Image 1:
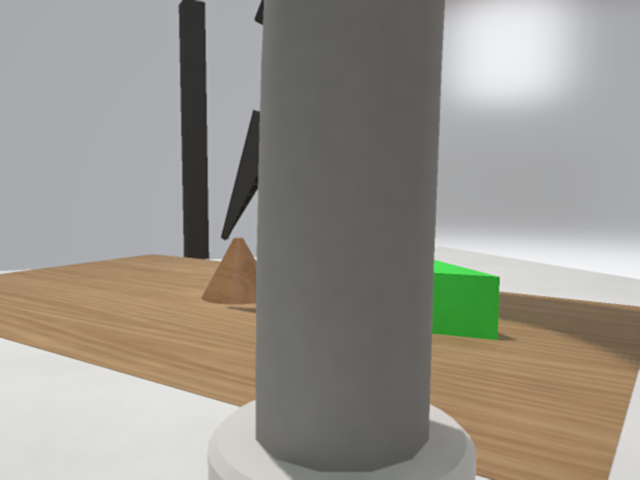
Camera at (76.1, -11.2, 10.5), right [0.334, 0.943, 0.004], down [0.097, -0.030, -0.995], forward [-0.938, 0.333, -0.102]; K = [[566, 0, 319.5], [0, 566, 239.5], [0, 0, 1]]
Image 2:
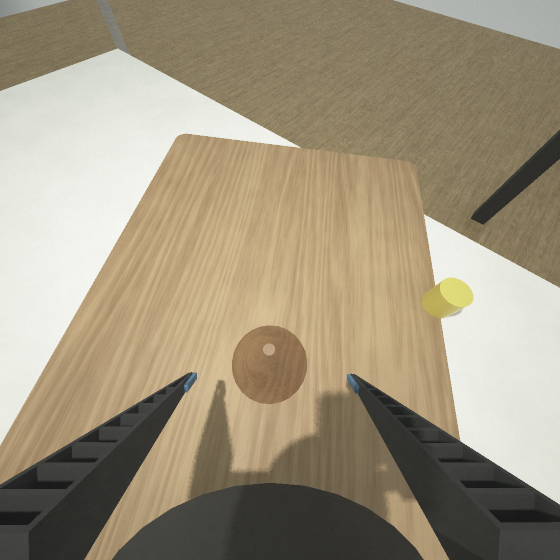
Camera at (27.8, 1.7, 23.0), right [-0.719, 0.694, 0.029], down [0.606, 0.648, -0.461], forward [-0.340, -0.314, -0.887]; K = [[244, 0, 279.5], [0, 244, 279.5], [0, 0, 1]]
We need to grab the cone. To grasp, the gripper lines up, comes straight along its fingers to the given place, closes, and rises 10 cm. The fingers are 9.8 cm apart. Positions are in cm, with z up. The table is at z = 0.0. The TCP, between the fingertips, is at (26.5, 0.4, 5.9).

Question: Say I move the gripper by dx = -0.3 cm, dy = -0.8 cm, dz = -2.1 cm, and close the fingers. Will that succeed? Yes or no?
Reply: No

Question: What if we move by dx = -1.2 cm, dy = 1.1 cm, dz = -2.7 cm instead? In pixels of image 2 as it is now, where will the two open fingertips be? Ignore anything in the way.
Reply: (229, 378) and (358, 379)
